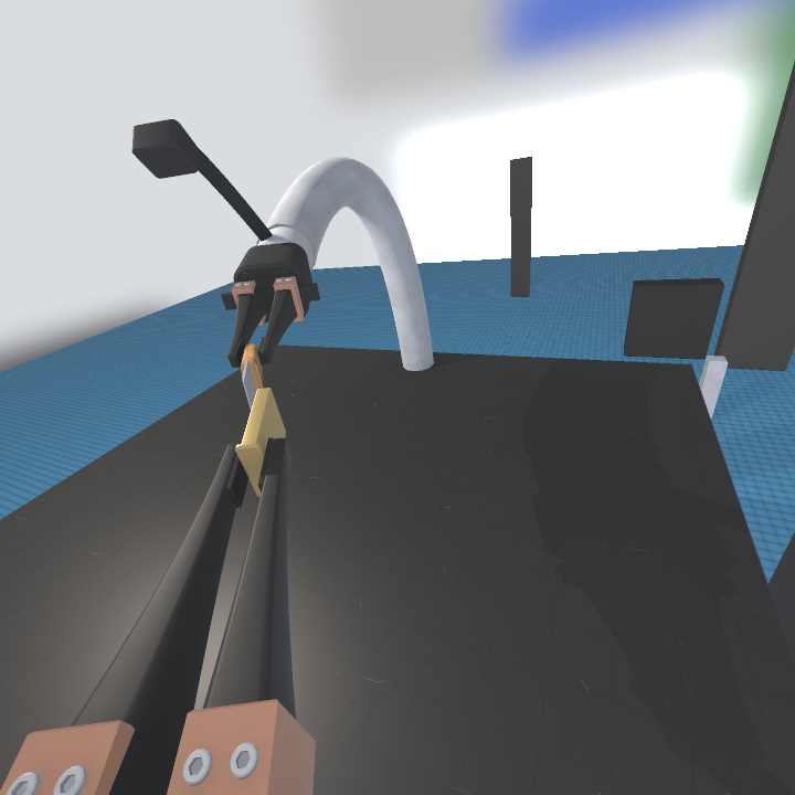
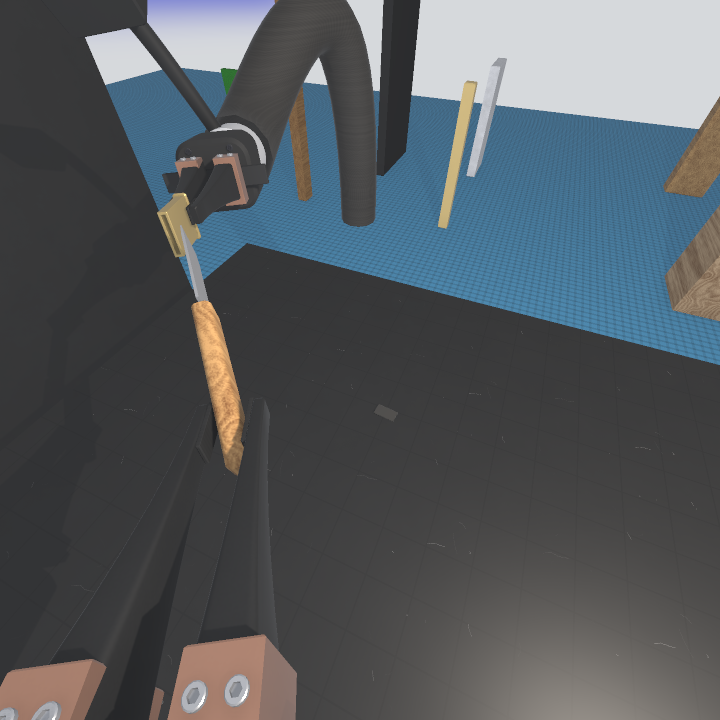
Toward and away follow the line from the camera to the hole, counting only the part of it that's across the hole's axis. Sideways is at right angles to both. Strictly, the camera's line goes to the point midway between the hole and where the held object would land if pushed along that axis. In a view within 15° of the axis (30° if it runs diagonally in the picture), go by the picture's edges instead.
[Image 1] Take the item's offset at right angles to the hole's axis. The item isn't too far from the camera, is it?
Yes, it is.

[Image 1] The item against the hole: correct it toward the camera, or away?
toward the camera

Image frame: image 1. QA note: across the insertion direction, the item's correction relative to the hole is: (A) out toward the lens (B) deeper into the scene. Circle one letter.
A

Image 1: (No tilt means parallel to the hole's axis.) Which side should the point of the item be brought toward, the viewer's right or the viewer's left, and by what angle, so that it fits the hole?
The viewer's left, 4°

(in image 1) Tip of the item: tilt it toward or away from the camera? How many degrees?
Away, 26°

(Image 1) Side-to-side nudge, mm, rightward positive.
10.3 mm
